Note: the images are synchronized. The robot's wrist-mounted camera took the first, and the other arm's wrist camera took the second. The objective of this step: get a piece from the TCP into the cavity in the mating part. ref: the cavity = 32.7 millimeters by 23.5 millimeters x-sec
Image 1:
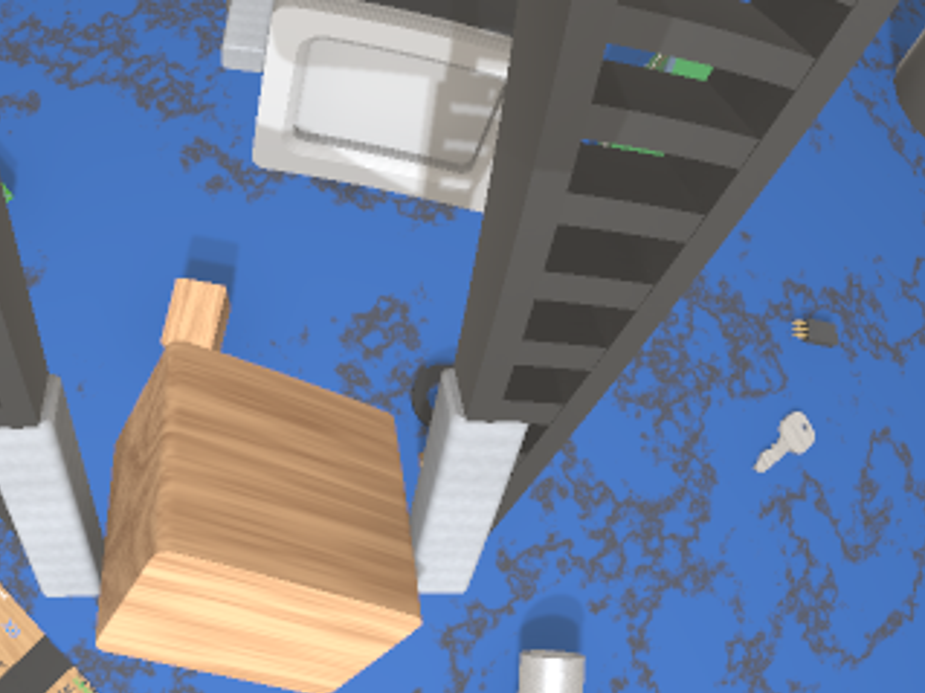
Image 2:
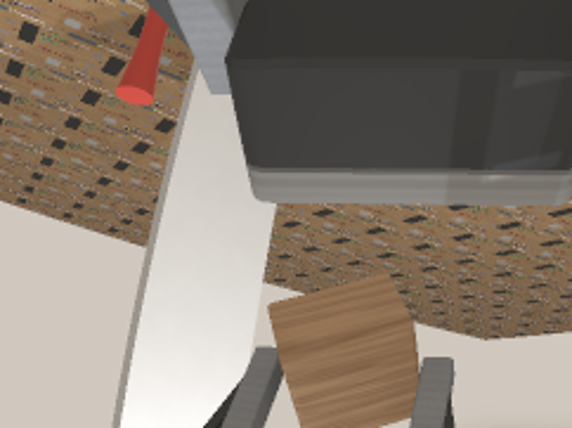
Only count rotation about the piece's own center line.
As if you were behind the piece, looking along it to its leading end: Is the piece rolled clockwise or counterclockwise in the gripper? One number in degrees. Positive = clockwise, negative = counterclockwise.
26
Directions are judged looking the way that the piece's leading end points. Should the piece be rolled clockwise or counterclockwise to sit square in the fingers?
counterclockwise
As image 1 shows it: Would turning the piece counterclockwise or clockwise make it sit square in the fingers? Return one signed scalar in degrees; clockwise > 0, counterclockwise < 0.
-26
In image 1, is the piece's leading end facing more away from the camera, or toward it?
away
